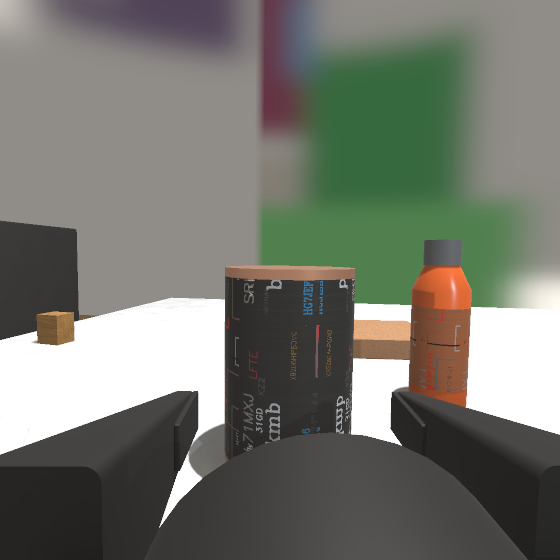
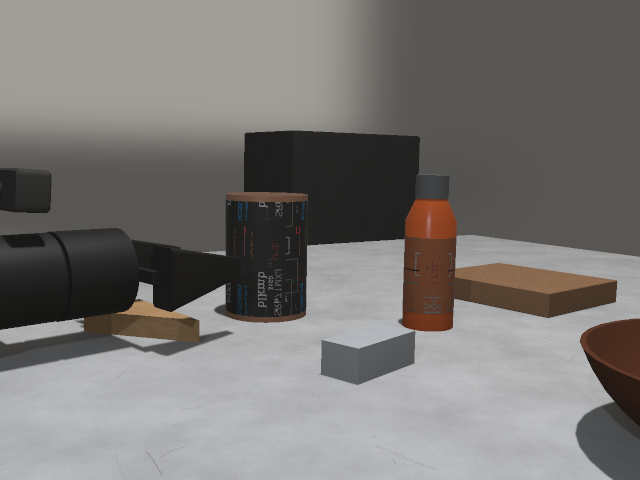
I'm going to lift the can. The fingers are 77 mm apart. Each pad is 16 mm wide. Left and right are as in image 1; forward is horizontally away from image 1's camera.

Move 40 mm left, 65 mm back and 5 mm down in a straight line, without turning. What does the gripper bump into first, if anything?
Nothing
